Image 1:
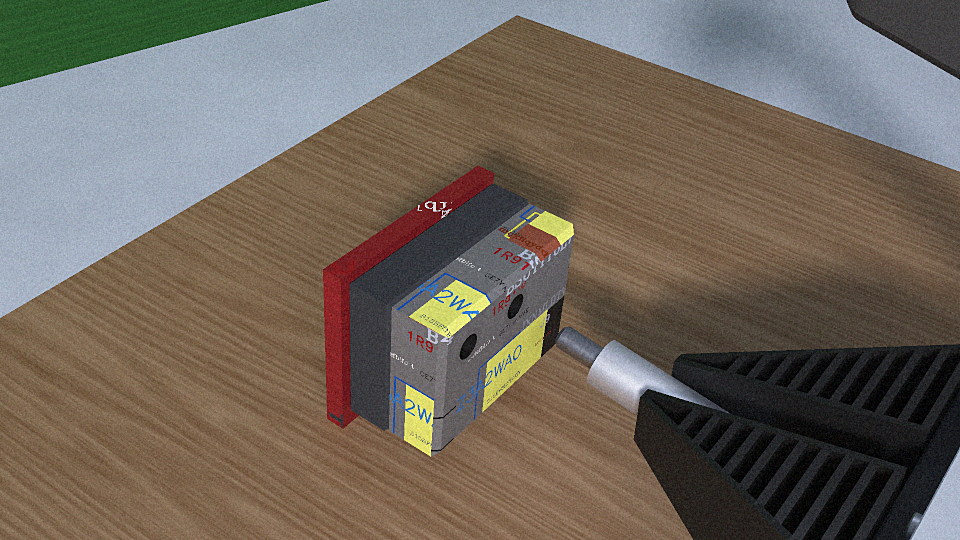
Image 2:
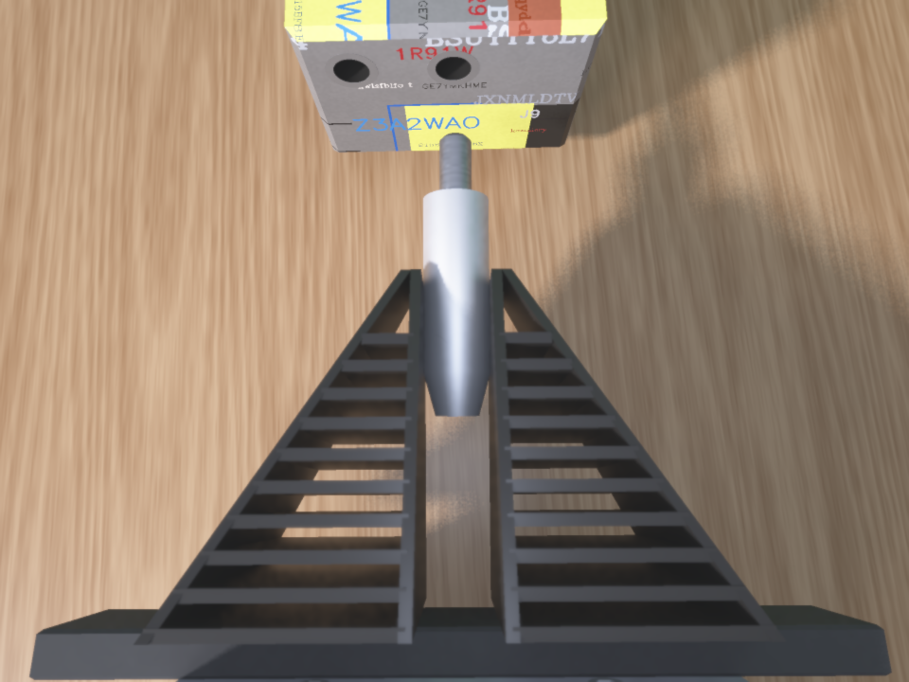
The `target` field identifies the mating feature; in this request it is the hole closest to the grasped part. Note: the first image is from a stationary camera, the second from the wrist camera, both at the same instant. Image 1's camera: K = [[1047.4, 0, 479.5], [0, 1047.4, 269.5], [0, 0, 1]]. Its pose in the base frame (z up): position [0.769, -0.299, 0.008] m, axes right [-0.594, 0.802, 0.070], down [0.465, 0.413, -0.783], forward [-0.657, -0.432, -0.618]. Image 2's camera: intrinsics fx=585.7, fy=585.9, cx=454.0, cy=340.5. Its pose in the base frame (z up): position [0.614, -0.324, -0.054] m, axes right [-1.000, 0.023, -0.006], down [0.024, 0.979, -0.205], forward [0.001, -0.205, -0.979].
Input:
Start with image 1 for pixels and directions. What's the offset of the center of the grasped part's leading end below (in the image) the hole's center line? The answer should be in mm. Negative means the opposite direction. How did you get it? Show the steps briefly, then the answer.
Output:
Leading end at (560, 334), hole at (515, 306)
Gap along the axis ≈ 12.3 mm
Pushed straight in, it lands at (514, 310)
Its miss has a component of 4.1 px down in the image
Scale that way ≈ 4.44 px/mm
Offset = 4.1 / 4.44 = 0.9 mm
=> 0.9

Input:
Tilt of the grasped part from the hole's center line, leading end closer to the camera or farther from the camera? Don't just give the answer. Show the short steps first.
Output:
If it were straight, the grasped part would be seen about 70° from end-on
It's seen about 74° from end-on
Its rear end leans 74 - 70 = 4° farther from the camera, so its leading end points closer to the camera
=> Closer

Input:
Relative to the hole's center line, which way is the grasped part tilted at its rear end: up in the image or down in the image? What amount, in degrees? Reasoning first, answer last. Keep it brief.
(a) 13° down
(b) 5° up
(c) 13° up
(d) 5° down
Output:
Leading end at (560, 334)
20 mm back along its center line: (636, 384)
If it were straight, that would be at (639, 376)
The difference has a component of 8.4 px down in the image
At about 4.7 px/mm, that's 8.4 / 4.7 = 1.8 mm
Its rear end leans asin(1.8 / 20) = 5° that way, so its leading end points up in the image
=> d

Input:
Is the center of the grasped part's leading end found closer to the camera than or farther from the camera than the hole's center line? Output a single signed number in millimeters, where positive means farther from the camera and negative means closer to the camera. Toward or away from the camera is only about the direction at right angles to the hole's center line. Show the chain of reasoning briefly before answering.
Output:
Image 1: leading end at (560, 334), hole at (515, 306)
Image 2: leading end at (455, 137), hole at (453, 68)
Let g be the gap along the axis, d the offset away from image 1's camera, and s the offset downward in image 1
s ≈ 0.9 mm
In image 1 it looks 11.7 mm out along the axis: 0.92 g + 0.39 d = 11.7
In image 2 it looks 0.0 mm across the axis (right is positive): 0.71 d - 0.7 s = 0.0
Solving: g = 12.3 mm, d = 0.9 mm
=> 0.9
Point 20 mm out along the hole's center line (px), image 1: (590, 346)
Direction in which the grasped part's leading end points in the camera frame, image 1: [-0.78, -0.50, 0.37]
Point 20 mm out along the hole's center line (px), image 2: (456, 175)
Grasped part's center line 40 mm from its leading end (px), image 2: (456, 371)
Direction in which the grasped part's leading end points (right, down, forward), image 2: [-0.01, -1.00, 0.10]
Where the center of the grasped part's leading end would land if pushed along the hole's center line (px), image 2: (453, 73)

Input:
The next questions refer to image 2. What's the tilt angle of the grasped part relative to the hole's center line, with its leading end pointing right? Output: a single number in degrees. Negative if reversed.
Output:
1
